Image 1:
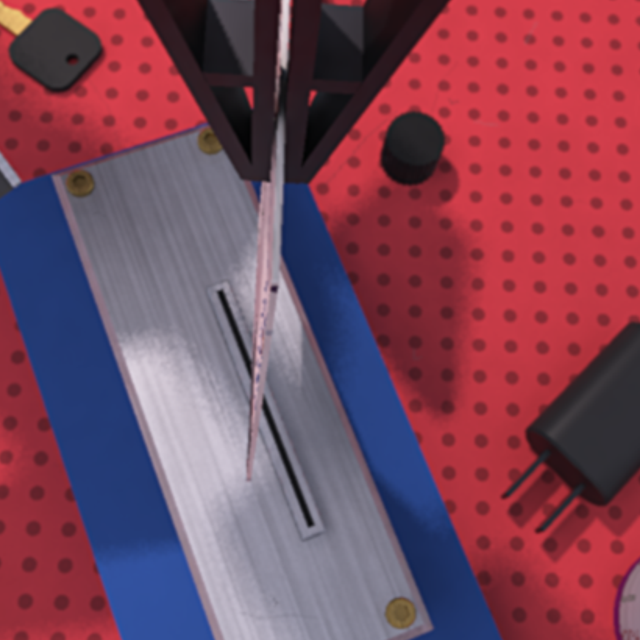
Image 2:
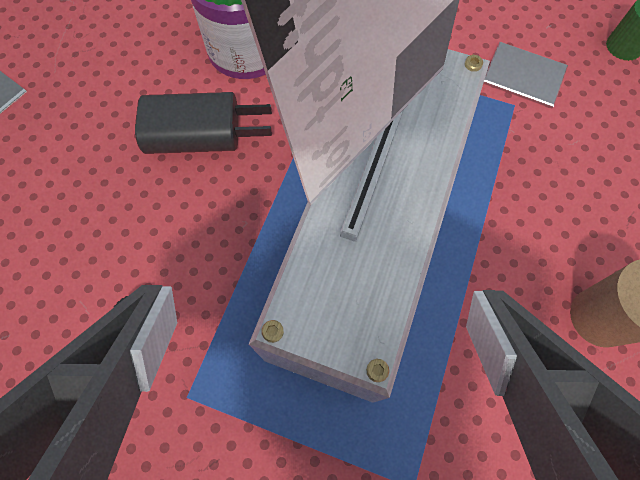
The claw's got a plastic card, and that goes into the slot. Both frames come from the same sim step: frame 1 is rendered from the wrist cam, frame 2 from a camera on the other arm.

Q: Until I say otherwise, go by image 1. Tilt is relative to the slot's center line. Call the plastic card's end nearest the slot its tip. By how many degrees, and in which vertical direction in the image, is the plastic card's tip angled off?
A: 7° down
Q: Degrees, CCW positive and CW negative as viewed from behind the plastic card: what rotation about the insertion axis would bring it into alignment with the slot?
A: 23°
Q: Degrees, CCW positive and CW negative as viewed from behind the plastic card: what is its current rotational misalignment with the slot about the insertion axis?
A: -23°
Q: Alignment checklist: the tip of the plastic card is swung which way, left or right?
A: left
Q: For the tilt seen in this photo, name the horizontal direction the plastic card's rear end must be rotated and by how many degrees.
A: Left, 2°
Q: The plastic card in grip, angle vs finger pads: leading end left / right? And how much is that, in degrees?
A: 1° left
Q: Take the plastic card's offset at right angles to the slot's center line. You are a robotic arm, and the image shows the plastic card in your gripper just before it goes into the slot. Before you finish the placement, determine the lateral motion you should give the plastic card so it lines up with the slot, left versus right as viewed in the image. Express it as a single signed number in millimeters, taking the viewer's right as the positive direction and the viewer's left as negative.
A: +2.3 mm
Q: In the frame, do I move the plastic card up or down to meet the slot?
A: down
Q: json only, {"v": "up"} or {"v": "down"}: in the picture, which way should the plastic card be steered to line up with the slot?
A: {"v": "down"}
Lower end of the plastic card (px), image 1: [254, 345]
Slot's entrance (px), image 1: [264, 404]
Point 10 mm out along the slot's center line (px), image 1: [265, 394]
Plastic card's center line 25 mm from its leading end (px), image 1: [260, 291]
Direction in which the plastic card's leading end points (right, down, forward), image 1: [-0.10, 0.42, 0.90]
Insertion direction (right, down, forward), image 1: [-0.07, 0.31, 0.95]
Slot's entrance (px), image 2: [378, 154]
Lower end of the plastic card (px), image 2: [377, 134]
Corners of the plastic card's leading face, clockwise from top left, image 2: [437, 70], [439, 72], [314, 201], [312, 199]
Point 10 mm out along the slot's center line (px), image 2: [382, 137]
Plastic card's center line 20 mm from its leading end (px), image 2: [379, 90]
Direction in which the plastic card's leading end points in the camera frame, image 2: [0.10, 0.29, 0.95]
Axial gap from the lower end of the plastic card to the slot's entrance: 21.7 mm
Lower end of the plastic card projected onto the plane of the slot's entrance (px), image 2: [369, 173]
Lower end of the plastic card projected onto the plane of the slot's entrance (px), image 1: [253, 372]
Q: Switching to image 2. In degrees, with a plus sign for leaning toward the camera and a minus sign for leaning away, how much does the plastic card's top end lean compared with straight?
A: +5°
